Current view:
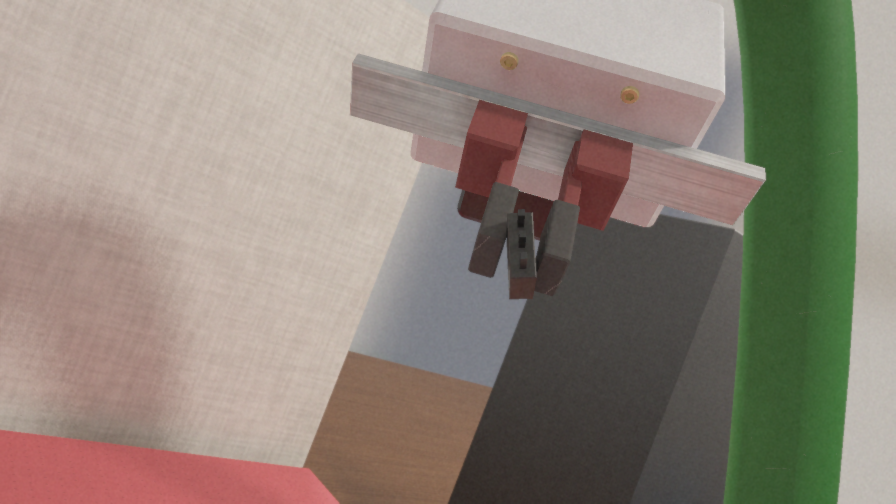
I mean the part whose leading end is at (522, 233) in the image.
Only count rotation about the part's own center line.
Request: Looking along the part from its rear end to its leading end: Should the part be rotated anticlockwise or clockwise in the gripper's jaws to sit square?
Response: Anticlockwise
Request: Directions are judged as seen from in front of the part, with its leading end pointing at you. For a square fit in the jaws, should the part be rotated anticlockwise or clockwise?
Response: Clockwise
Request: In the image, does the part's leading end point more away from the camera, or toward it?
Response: Toward
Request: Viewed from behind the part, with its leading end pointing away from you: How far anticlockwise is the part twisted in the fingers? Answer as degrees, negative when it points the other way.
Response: -18
